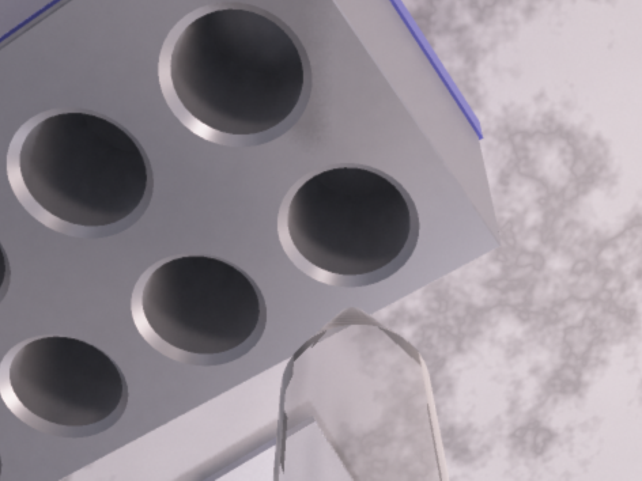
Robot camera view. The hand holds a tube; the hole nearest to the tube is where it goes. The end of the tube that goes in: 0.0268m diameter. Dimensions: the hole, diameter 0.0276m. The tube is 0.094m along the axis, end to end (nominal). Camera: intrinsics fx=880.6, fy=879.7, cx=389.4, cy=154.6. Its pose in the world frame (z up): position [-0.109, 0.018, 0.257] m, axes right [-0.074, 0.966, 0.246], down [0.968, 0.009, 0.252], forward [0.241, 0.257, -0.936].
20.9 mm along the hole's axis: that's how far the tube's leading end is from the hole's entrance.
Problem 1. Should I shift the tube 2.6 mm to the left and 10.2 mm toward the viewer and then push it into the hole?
No. Tilt the tube's tail end 4° to the left and 6° away from the viewer, pivoting on its leading end. Then make that move, and slide it straight in.

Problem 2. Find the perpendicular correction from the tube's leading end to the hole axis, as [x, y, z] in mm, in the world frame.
[-10.1, -2.7, 1.3]

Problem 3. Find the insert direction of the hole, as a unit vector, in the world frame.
[-0.19, 0.24, -0.95]

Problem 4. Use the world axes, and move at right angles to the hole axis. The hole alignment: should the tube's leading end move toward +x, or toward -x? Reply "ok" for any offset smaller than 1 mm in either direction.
-x

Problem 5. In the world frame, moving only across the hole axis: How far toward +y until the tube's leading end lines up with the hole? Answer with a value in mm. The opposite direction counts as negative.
-2.7

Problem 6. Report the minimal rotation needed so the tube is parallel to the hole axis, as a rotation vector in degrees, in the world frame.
[4, 6, 1]

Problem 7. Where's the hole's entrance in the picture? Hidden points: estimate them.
(348, 227)

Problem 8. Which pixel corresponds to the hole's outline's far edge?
(343, 279)

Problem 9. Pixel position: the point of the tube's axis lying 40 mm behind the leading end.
(358, 446)

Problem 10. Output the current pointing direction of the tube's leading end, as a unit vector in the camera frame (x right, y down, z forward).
[-0.07, -0.33, 0.94]

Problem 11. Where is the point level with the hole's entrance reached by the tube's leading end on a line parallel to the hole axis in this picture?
(356, 267)
